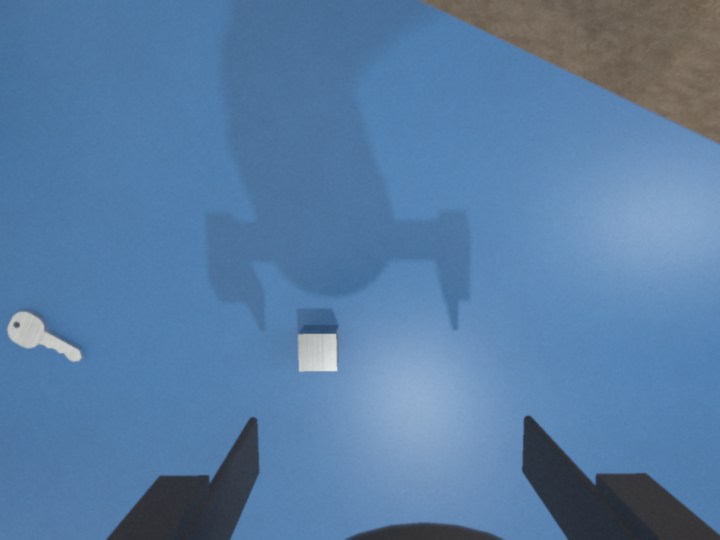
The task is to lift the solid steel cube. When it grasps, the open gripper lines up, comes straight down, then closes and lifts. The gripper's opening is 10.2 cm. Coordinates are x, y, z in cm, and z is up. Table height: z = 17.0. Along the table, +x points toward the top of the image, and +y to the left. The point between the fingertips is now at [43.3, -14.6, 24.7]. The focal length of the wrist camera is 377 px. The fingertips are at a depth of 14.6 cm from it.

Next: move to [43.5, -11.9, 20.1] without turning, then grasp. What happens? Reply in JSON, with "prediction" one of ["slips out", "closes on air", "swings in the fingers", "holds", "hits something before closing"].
{"prediction": "closes on air"}
